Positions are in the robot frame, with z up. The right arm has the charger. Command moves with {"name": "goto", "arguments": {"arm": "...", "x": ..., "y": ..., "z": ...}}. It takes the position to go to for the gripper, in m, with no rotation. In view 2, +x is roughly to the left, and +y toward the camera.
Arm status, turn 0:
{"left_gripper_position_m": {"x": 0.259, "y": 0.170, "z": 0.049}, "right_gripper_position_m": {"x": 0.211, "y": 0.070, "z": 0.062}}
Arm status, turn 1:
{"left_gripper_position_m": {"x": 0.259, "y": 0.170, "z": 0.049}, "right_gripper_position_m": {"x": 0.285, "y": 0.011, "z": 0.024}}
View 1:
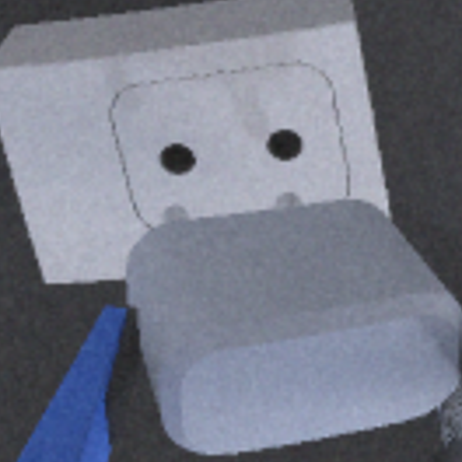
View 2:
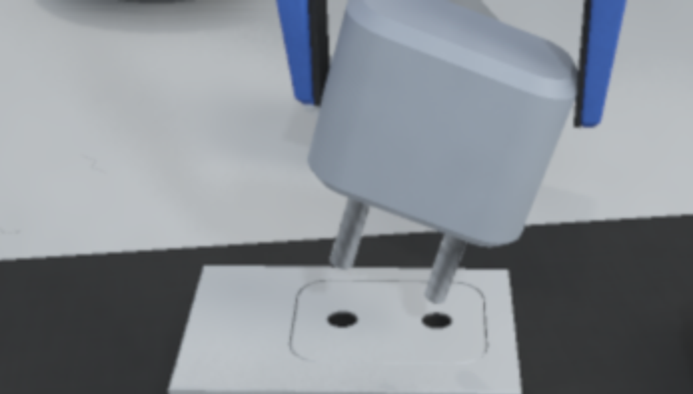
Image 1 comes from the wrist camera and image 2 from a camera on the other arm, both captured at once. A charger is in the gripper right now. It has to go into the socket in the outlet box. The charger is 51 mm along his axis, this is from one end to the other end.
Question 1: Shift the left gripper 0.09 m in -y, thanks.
{"name": "goto", "arguments": {"arm": "left", "x": 0.259, "y": 0.080, "z": 0.049}}

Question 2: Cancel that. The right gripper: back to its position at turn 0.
{"name": "goto", "arguments": {"arm": "right", "x": 0.211, "y": 0.070, "z": 0.062}}

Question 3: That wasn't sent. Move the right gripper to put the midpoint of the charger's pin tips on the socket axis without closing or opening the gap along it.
{"name": "goto", "arguments": {"arm": "right", "x": 0.285, "y": 0.006, "z": 0.024}}
